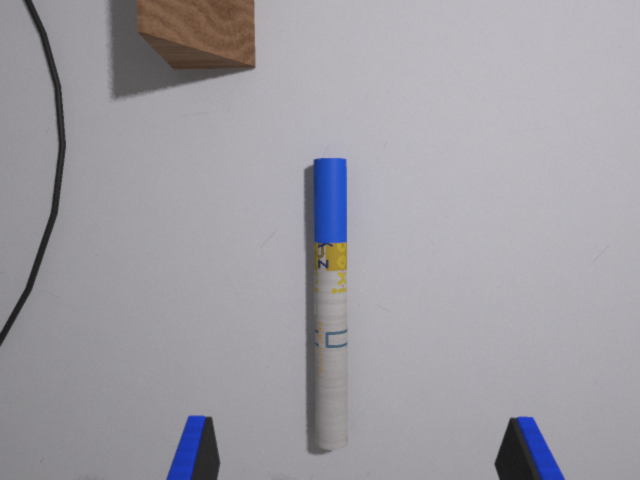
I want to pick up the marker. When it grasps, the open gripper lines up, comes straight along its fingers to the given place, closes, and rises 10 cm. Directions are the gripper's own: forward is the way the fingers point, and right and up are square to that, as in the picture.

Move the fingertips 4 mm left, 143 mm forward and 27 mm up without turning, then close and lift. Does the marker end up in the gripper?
No

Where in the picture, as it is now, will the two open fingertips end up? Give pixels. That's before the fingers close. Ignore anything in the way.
(257, 127) and (405, 127)

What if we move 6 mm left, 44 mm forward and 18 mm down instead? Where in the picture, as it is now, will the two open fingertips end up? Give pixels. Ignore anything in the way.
(229, 355) and (431, 356)

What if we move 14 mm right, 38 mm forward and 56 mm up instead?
(276, 159) and (556, 160)
